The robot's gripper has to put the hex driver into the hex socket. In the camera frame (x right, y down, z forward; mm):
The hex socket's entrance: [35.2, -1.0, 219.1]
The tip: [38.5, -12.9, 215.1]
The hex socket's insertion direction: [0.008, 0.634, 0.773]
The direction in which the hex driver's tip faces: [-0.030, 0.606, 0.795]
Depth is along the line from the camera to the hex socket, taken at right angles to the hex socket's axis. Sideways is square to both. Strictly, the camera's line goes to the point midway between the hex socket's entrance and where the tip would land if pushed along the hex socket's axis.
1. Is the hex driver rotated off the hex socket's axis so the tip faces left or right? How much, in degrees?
Left, 3°

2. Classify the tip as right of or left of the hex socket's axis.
Right

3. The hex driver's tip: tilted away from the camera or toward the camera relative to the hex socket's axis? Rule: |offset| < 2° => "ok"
ok

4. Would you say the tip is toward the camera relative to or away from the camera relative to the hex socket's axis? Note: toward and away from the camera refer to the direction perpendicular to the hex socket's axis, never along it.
Away
